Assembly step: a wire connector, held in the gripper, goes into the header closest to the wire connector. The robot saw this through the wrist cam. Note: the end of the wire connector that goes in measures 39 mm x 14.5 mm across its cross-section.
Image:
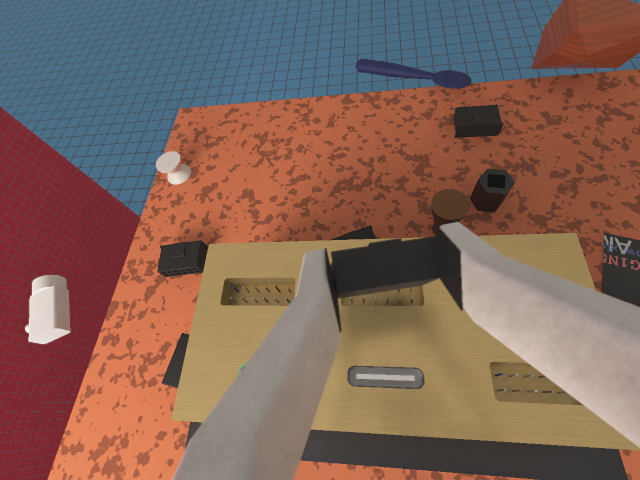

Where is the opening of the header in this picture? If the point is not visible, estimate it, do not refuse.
(381, 290)

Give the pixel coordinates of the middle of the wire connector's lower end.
(376, 275)

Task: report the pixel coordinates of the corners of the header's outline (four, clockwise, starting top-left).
(341, 276), (421, 275), (424, 306), (341, 305)

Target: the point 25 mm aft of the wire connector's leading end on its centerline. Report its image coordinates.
(389, 264)

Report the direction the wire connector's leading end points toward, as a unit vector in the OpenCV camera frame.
[-0.02, 0.27, 0.96]

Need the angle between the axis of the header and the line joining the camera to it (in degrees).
18°

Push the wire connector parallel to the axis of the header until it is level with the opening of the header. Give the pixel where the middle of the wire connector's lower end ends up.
(376, 291)

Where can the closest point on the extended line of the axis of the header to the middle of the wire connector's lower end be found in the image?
(381, 274)

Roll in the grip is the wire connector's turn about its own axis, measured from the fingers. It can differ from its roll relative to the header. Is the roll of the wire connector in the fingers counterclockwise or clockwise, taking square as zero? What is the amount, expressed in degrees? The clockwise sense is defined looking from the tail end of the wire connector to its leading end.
Clockwise, 1°

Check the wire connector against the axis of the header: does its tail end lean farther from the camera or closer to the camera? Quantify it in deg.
Closer, 10°

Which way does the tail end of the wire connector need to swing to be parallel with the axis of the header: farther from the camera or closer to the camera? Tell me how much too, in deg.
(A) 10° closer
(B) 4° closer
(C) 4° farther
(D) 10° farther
D

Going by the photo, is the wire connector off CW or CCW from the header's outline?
It's off 11° CCW.

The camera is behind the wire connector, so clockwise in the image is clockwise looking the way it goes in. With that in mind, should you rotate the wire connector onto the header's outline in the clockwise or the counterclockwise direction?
Rotate it in the clockwise direction.

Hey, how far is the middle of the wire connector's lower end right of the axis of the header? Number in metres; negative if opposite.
-0.0023

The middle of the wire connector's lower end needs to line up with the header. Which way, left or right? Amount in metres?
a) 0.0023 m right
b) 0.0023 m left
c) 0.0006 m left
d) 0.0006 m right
a

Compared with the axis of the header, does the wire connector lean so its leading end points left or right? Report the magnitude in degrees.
Left, 11°

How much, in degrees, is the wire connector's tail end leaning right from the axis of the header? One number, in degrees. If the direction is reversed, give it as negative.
11
